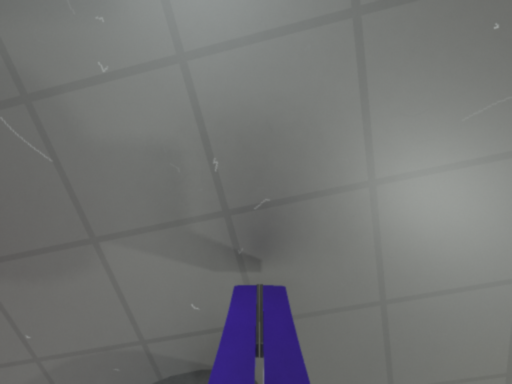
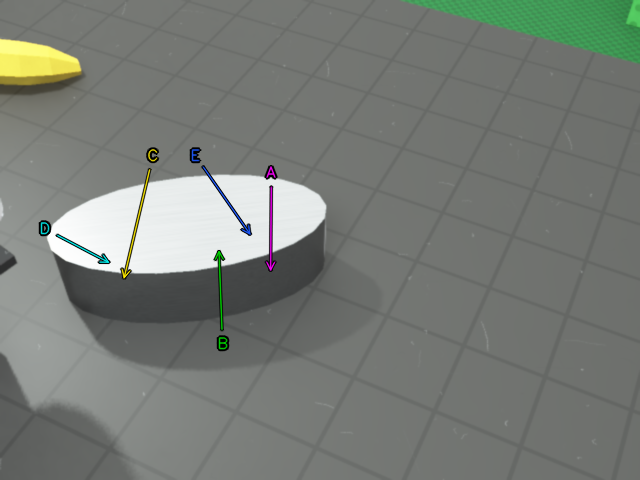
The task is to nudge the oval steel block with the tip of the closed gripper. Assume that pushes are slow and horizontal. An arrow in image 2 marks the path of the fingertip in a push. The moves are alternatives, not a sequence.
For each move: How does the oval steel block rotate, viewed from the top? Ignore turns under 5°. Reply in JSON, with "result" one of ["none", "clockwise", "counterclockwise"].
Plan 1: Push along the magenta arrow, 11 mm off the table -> {"result": "clockwise"}
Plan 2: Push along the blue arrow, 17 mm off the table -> {"result": "clockwise"}
